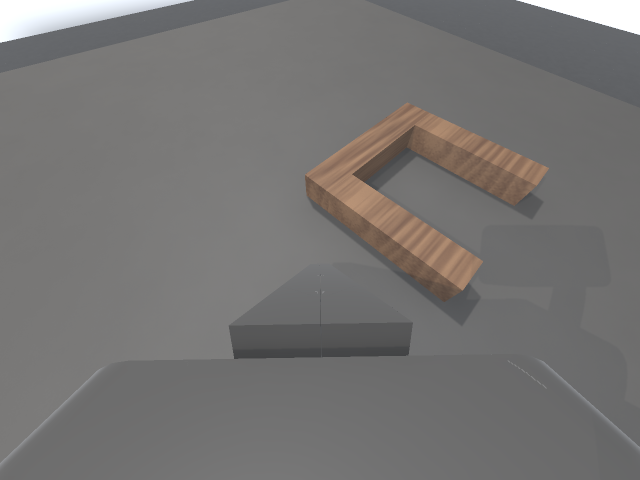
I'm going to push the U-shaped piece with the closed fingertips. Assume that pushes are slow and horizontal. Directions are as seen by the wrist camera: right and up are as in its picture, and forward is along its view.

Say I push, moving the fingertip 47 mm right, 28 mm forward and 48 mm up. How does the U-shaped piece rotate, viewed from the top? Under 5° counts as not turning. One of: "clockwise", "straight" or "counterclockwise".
straight
